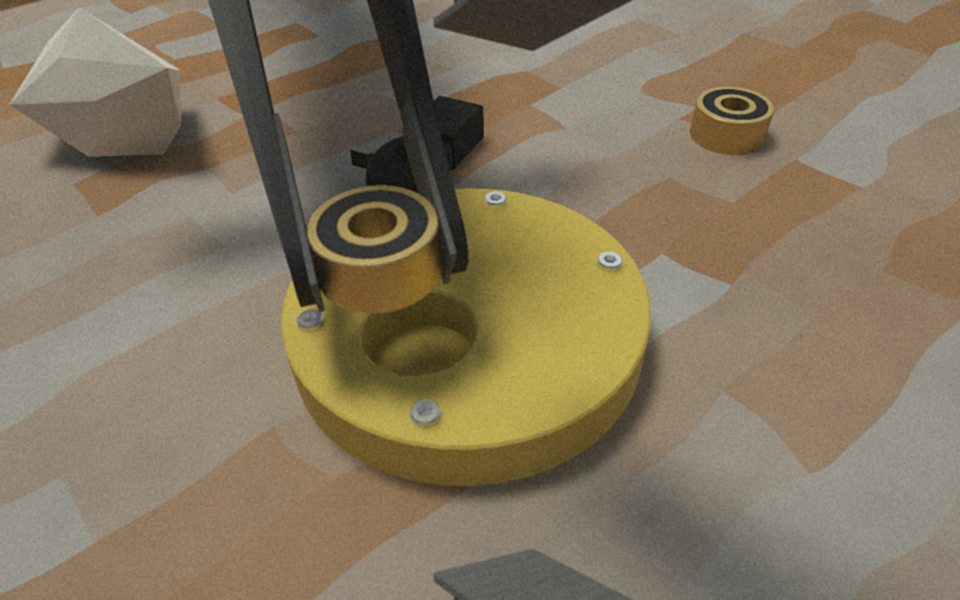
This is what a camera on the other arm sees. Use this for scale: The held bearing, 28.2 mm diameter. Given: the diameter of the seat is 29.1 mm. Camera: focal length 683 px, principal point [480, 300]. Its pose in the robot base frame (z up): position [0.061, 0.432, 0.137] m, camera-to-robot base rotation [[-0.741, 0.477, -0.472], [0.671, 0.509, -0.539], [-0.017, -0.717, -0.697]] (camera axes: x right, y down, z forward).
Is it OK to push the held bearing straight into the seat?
Not yet. Move the held bearing 0.71 cm to the right and 0.09 cm away from the viewer. Then slide it straight in.
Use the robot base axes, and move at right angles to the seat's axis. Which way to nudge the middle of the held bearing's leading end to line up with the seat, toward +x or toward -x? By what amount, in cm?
-x, 0.65 cm
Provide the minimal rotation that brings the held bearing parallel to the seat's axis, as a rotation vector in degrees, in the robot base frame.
[0, 0, 0]
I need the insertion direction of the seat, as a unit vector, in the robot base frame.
[0.00, 0.00, -1.00]
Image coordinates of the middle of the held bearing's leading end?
[380, 269]
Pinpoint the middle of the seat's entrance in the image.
[418, 329]
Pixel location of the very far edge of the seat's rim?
[412, 291]
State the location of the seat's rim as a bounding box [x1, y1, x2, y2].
[360, 290, 475, 374]
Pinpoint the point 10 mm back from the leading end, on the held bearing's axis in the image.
[374, 235]
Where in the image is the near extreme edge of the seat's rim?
[425, 373]
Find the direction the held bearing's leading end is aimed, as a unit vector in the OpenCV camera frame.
[0.02, 0.72, 0.70]
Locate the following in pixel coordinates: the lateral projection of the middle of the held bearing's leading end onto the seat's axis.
[410, 262]
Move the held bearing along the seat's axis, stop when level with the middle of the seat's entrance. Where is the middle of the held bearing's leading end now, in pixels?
[390, 336]
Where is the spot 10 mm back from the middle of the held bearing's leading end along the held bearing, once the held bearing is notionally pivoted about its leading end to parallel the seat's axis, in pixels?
[374, 235]
